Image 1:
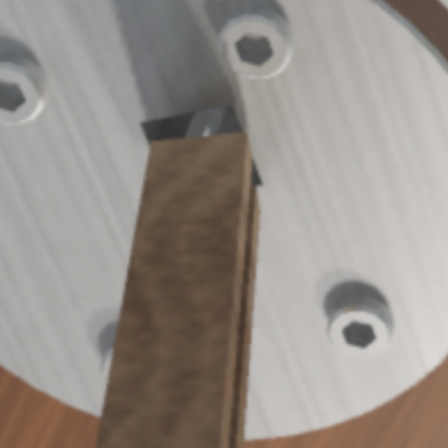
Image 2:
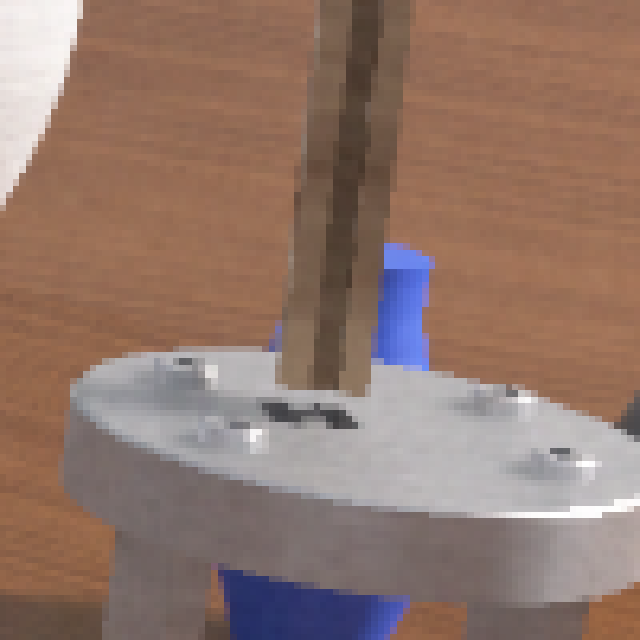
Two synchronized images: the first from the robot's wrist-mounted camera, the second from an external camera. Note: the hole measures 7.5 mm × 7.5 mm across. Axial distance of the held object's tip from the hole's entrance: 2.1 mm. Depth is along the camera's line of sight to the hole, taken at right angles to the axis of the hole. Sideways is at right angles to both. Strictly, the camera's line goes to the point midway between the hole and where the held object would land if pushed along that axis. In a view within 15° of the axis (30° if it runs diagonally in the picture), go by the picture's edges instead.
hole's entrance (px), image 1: (202, 154)
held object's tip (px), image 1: (206, 177)
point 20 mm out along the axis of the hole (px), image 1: (139, 314)
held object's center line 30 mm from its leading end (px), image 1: (175, 429)
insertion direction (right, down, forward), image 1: [-0.01, -0.51, 0.86]
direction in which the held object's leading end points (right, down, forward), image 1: [-0.15, -0.48, 0.87]
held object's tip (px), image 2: (320, 388)
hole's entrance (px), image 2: (308, 414)
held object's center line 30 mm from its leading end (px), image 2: (363, 14)
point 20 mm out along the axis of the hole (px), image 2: (344, 171)
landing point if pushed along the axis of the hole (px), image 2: (317, 413)
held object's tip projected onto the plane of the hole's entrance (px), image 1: (212, 162)
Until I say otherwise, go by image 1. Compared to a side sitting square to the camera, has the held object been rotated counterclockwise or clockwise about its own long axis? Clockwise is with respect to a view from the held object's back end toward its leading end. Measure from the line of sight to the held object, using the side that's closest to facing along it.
counterclockwise
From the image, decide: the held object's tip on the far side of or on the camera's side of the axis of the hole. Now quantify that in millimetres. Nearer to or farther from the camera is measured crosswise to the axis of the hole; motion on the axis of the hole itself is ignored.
far side, 0.4 mm
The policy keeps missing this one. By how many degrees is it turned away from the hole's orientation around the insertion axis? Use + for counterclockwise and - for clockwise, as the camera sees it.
-10°
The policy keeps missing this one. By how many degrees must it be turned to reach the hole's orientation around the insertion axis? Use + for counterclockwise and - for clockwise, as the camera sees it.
10°
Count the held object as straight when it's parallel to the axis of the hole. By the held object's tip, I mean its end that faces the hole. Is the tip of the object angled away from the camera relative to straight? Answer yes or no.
yes
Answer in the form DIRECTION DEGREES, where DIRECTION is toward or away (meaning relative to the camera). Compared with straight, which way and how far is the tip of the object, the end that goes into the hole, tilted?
away 5
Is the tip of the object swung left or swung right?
It's swung left.
